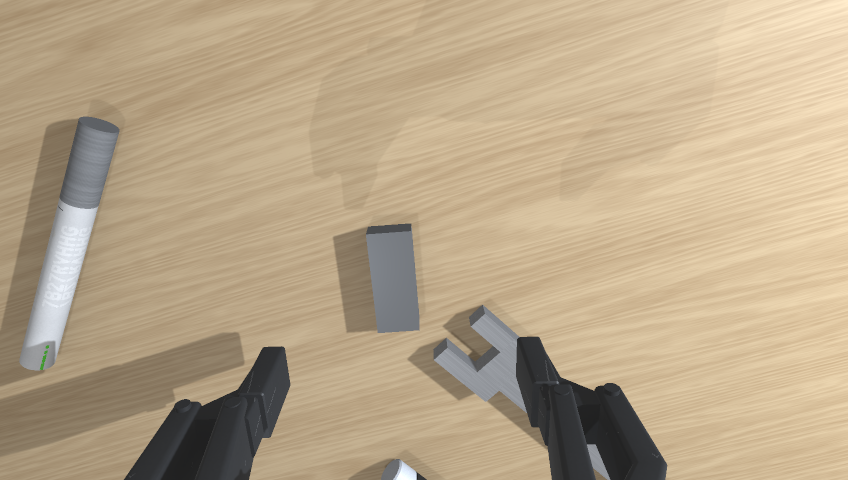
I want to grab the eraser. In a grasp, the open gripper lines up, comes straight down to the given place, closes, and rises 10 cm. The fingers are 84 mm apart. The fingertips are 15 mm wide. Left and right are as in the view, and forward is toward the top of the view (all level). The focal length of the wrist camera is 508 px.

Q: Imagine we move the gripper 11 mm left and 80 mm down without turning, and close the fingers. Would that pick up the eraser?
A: Yes.
